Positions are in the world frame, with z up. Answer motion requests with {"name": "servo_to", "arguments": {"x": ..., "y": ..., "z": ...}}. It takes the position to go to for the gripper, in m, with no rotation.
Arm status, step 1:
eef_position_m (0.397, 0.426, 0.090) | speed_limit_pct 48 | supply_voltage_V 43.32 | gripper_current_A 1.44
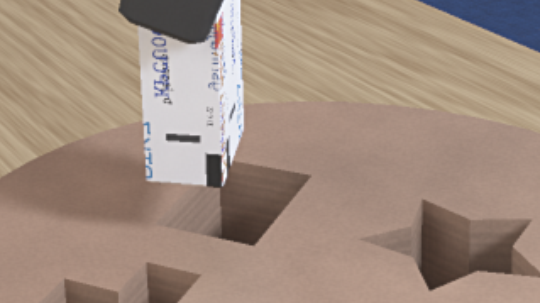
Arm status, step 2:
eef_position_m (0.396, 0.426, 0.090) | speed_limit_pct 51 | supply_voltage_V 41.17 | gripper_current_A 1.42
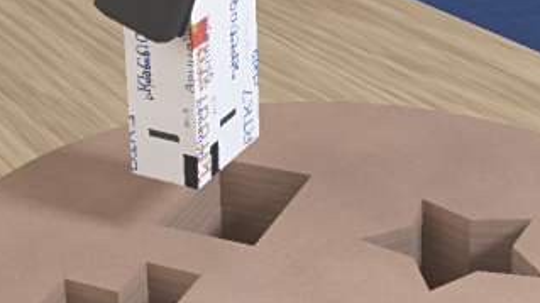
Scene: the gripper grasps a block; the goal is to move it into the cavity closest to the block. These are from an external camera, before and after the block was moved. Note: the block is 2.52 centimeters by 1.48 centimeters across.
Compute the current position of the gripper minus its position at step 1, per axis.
(-0.001, 0.000, 0.000)
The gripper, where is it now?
(0.396, 0.426, 0.090)
